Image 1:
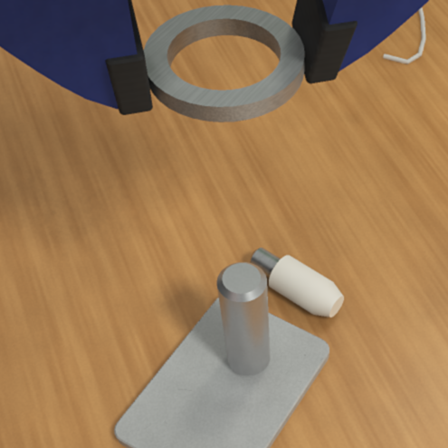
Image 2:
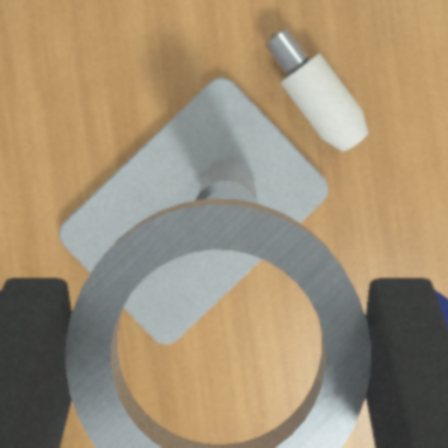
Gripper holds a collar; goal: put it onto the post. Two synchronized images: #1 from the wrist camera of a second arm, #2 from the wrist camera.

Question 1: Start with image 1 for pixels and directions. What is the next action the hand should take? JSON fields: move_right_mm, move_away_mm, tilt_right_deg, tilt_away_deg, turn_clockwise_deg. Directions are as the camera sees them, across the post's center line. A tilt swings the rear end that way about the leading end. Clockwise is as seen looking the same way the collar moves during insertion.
{"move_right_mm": -0.9, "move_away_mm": -0.2, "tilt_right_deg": 0, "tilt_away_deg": 0, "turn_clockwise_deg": 0}
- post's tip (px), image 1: [241, 278]
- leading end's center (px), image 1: [225, 69]
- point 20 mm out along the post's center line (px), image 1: [237, 238]
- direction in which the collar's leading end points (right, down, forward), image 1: [-0.03, 0.53, 0.85]
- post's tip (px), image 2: [225, 215]
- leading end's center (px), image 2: [219, 342]
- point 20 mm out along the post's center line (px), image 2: [223, 234]
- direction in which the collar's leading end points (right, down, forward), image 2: [0.01, -0.01, 1.00]
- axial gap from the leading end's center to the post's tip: 80.3 mm
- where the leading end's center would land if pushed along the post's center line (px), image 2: [229, 215]
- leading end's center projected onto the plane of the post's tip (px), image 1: [244, 277]
